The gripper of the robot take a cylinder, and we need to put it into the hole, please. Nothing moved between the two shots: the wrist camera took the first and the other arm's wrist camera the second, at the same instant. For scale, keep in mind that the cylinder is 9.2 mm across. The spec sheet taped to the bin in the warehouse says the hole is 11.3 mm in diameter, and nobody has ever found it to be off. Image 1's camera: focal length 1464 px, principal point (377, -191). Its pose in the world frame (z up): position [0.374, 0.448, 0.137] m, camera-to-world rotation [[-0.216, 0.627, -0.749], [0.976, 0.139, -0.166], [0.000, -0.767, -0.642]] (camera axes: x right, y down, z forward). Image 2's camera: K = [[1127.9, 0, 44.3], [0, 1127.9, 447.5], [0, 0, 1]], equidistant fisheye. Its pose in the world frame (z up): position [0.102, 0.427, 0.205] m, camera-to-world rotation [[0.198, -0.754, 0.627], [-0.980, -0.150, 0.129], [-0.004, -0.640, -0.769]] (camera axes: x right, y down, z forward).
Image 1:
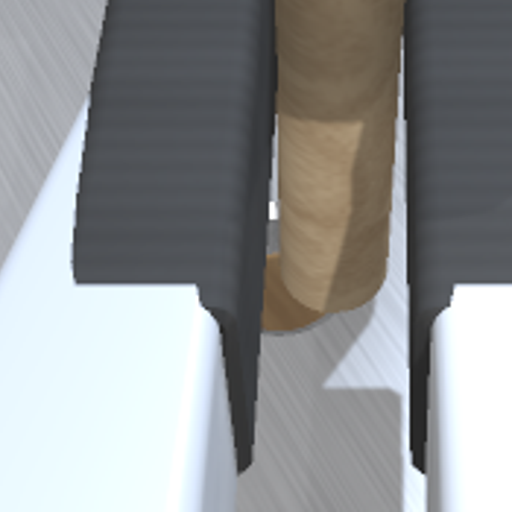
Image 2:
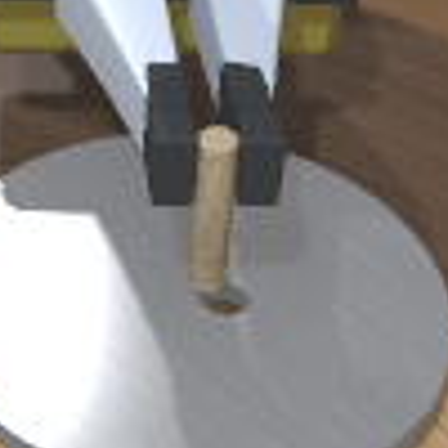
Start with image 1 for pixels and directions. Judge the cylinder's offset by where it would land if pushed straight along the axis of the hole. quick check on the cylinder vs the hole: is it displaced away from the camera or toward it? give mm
toward the camera, 2.3 mm
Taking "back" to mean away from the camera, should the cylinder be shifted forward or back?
back
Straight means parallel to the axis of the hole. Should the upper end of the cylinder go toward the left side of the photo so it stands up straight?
Yes
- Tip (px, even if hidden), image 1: (333, 269)
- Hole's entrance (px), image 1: (281, 266)
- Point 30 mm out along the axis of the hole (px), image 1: (265, 38)
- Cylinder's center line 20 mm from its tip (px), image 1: (337, 122)
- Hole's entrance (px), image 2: (225, 295)
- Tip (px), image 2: (206, 282)
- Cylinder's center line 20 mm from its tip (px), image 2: (211, 217)
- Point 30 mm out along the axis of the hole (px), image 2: (239, 196)
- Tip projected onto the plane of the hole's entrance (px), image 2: (205, 290)
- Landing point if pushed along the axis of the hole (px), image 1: (334, 285)
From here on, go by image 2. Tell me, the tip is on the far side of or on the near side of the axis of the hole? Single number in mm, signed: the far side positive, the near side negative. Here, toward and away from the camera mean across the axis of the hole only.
0.9
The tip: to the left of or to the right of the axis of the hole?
Left
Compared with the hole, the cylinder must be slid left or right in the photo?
Right
